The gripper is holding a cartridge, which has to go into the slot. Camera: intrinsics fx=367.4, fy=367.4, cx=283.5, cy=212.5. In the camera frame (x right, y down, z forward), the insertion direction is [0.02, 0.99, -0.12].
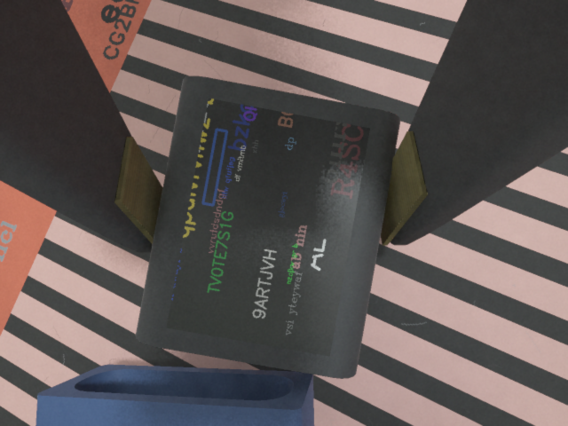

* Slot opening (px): (183, 382)
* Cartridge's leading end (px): (247, 349)
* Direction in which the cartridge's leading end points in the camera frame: [-0.18, 0.98, -0.01]
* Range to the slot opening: 11.1 cm
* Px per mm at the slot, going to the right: 3.9
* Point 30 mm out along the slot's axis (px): (185, 268)
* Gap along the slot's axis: 8.7 mm
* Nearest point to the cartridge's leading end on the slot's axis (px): (184, 349)
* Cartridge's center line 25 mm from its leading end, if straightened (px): (246, 254)
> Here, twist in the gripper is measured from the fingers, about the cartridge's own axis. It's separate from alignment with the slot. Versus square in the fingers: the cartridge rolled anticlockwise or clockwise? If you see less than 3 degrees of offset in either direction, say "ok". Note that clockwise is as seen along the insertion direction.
ok
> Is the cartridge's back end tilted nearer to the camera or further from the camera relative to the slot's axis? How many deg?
8 degrees nearer
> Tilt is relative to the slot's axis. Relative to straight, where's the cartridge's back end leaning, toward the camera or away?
It's leaning toward the camera.
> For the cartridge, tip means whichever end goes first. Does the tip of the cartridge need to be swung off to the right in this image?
Yes.
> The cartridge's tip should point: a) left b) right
b
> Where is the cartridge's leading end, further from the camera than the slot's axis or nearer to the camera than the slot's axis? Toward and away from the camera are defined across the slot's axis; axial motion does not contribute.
Nearer
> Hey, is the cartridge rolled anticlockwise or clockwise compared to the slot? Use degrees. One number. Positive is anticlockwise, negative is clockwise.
12
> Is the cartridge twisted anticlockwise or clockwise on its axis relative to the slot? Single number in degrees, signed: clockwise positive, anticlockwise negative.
-12
